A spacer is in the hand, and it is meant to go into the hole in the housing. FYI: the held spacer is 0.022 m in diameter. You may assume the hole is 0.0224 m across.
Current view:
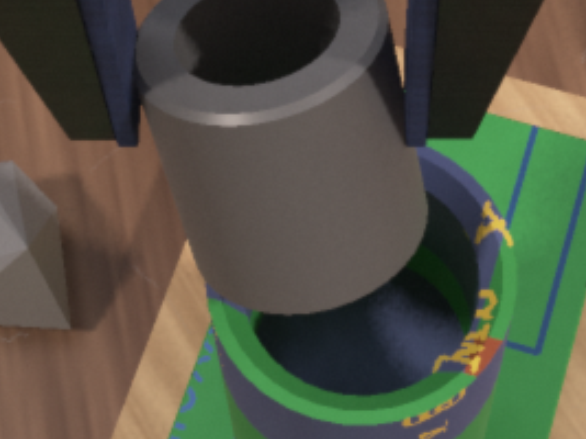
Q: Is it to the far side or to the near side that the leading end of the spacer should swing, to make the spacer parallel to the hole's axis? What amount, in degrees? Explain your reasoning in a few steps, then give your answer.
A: If it were straight, the spacer would be seen about 23° from end-on
It's seen about 45° from end-on
Its tail end leans 45 - 23 = 22° to the far side, so its leading end points to the near side
=> 22° to the far side
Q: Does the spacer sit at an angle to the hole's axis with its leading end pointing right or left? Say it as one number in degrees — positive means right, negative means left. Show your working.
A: Leading end at (309, 222)
20 mm back along its center line: (264, 59)
If it were straight, that would be at (303, 126)
The difference has a component of 39.3 px left
At about 12.06 px/mm, that's 39.3 / 12.06 = 3.3 mm
Its tail end leans asin(3.3 / 20) = 9° that way, so its leading end points right
=> 9
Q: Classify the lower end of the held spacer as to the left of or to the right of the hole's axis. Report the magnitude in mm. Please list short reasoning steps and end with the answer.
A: Leading end at (309, 222), hole at (361, 272)
Gap along the axis ≈ 4.5 mm
Pushed straight in, it lands at (310, 241)
Its miss has a component of 50.6 px left
Scale that way ≈ 10.72 px/mm
Offset = 50.6 / 10.72 = 4.7 mm
=> 4.7 mm left
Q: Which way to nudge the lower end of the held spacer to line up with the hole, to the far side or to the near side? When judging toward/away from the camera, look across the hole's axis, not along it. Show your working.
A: Leading end at (309, 222), hole at (361, 272)
Gap along the axis ≈ 4.5 mm
Pushed straight in, it lands at (310, 241)
Its miss has a component of 32.8 px to the far side
Scale that way ≈ 10.01 px/mm
Offset = 32.8 / 10.01 = 3.3 mm
=> Near side
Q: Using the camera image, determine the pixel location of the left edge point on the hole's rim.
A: (241, 275)
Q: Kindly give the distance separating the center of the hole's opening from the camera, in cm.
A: 16.8 cm
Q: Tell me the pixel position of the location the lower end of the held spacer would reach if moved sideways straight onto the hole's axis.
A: (361, 254)
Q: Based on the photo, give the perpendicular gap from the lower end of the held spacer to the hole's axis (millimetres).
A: 5.7
